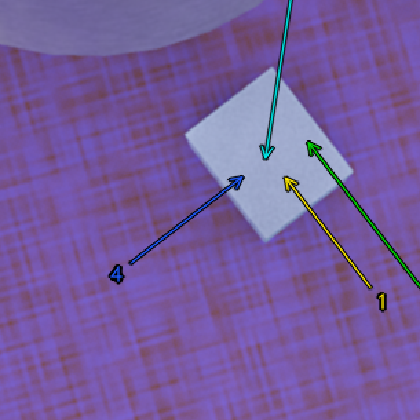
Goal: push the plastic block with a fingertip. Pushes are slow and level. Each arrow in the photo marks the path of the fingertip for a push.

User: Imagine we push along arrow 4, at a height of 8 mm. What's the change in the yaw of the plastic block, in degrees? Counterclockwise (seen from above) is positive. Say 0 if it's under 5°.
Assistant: 0
